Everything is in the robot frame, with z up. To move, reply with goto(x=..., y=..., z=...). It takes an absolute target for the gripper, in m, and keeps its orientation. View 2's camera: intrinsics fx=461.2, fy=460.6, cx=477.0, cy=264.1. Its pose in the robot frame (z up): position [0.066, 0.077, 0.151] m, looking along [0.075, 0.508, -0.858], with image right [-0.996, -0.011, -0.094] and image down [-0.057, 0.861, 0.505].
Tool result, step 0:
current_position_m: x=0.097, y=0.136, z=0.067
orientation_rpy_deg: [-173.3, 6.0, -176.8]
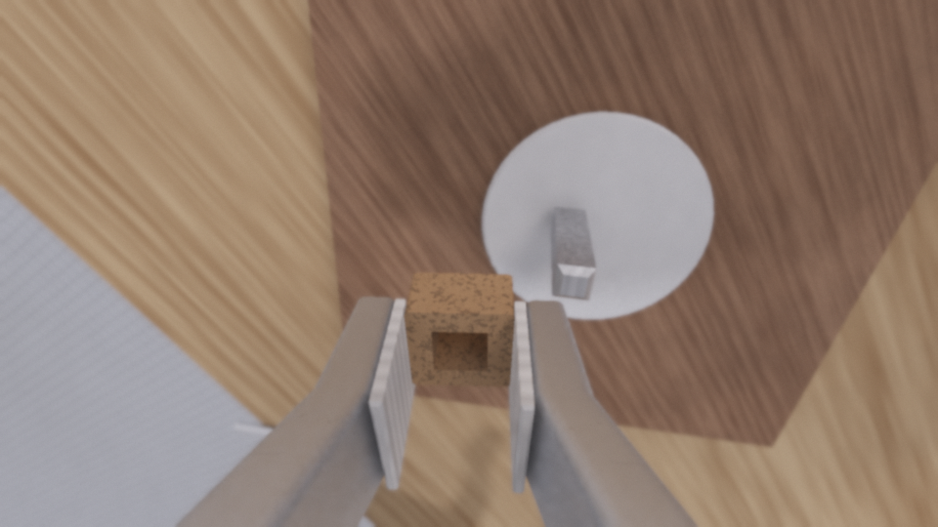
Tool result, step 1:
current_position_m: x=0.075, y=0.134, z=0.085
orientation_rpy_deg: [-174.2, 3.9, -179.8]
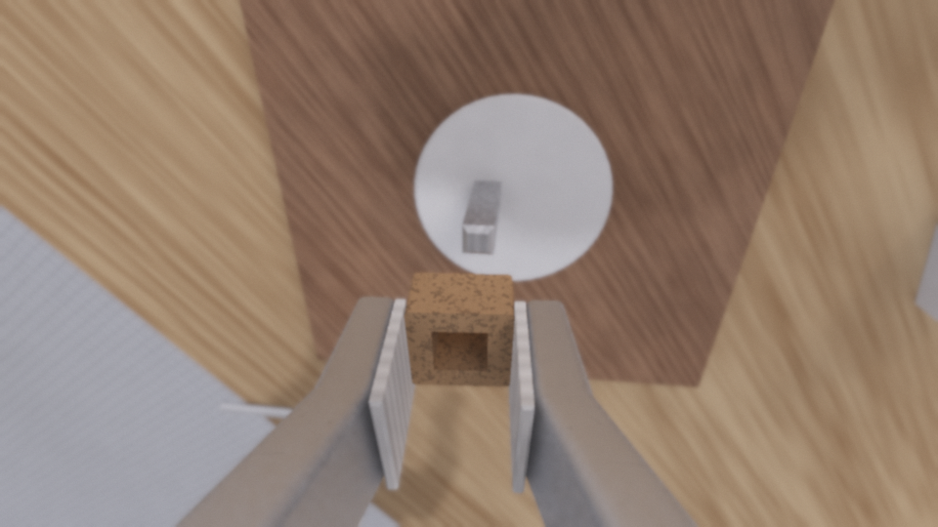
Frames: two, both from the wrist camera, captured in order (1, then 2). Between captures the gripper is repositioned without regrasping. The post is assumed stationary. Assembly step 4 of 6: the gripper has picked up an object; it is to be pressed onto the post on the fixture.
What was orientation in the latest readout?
[-174.2, 3.9, -179.8]
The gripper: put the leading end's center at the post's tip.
goto(x=0.075, y=0.136, z=0.053)
